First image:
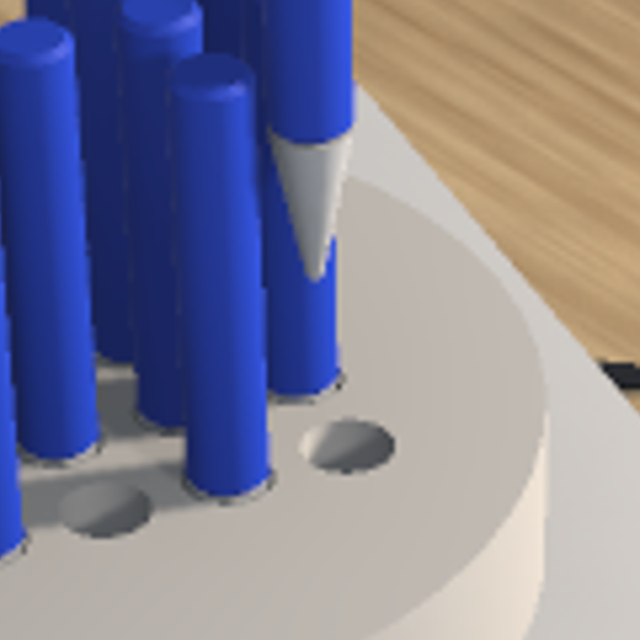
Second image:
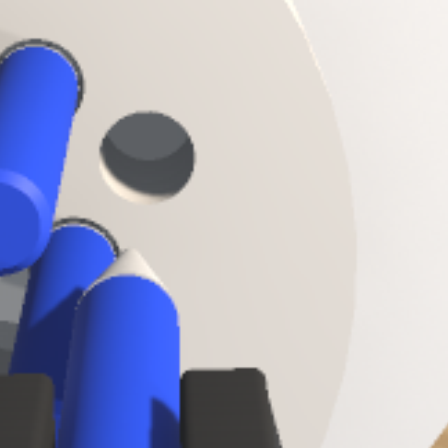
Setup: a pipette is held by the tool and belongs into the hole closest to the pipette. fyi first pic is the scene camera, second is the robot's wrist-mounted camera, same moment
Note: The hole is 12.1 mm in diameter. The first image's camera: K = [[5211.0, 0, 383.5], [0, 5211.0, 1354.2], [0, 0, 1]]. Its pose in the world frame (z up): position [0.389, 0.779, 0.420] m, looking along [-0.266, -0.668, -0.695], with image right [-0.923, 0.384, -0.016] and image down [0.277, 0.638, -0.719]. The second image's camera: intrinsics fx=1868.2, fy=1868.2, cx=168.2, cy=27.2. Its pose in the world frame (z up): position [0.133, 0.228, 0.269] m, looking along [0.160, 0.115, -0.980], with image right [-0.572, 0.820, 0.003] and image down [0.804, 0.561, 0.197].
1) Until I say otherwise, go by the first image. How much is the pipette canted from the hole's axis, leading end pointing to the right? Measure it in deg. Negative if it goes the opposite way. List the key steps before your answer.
Leading end at (314, 275)
30 mm back along its center line: (308, 57)
If it were straight, that would be at (308, 58)
The difference has a component of 0.1 px to the left
At about 8.4 px/mm, that's 0.1 / 8.4 = 0.0 mm
Its back end leans asin(0.0 / 30) = 0° that way
Answer: 0
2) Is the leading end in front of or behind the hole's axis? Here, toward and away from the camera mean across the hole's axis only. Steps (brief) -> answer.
The first image: leading end at (314, 275), hole at (348, 446)
The second image: leading end at (130, 256), hole at (146, 157)
Let g be the gap along the axis, d the offset away from the first image's camera, and s the offset to the right in the first image
s ≈ -3.6 mm
In the first image it looks 20.8 mm out along the axis: 0.83 g + 0.56 d = 20.8
In the second image it looks 11.1 mm out along the axis: 0.26 g - 0.78 d - 0.56 s = 11.1
Solving: g = 26.9 mm, d = -2.7 mm
Answer: In front
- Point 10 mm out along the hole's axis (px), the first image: (346, 379)
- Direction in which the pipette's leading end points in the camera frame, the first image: [0.02, 0.72, 0.69]
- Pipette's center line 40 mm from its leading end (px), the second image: (122, 396)
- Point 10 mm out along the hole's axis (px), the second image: (146, 180)
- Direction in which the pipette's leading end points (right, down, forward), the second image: [0.00, -0.20, 0.98]
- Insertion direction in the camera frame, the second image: [0.00, -0.20, 0.98]
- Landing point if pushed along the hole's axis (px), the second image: (134, 189)
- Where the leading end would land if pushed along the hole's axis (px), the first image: (320, 458)
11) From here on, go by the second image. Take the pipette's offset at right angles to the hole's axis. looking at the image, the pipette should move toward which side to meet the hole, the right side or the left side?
the right side
